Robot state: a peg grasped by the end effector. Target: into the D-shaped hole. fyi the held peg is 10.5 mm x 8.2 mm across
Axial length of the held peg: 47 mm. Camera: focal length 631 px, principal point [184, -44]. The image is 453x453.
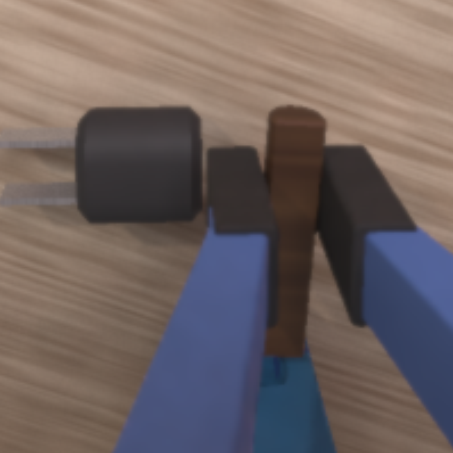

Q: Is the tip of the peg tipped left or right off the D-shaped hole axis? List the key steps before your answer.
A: Tip at [276, 347]
30 mm back along its center line: [289, 202]
If it were straight, that would be at [262, 203]
The difference has a component of 27.3 px right
At about 5.44 px/mm, that's 27.3 / 5.44 = 5.0 mm
Its back end leans asin(5.0 / 30) = 10° that way, so its tip points left
So: Left
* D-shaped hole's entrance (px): [257, 371]
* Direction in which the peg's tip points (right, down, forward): [-0.06, 0.99, 0.16]
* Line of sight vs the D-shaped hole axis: 47 deg
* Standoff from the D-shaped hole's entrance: 5.4 mm
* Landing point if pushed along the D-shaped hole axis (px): [278, 371]
